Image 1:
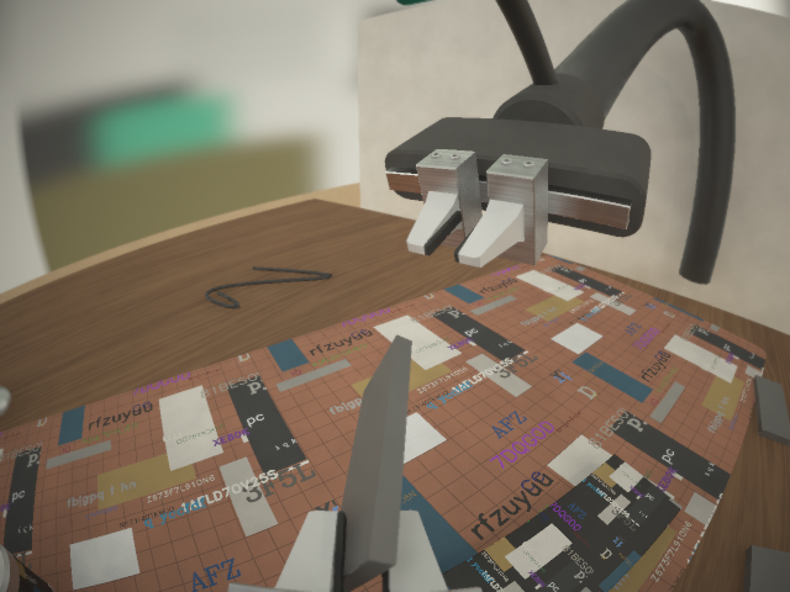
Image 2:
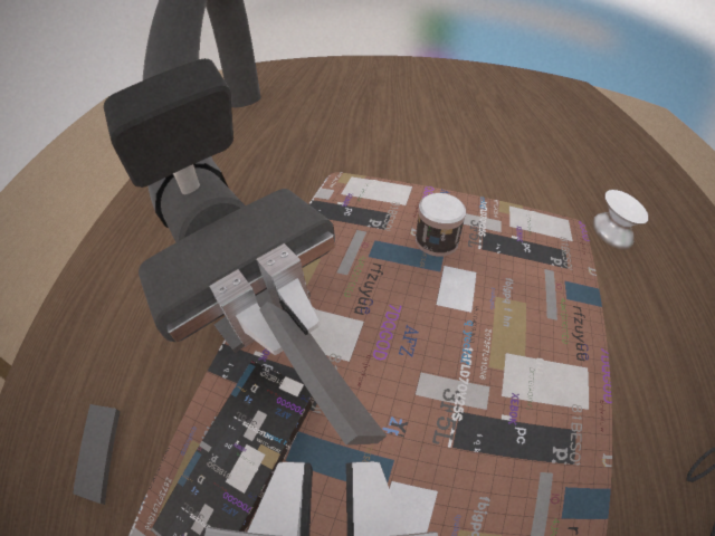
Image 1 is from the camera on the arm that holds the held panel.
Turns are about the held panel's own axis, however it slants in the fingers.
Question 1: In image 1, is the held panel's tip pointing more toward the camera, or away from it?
Away
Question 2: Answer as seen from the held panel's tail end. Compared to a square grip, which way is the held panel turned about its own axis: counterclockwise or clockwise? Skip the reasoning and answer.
Clockwise
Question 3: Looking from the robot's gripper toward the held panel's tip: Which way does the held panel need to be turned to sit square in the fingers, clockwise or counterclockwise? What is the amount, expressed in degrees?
26 degrees counterclockwise
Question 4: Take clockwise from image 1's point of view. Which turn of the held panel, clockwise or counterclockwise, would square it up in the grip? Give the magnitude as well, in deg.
26 degrees counterclockwise
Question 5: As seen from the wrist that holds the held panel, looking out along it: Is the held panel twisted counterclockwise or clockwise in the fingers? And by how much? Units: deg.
26 degrees clockwise
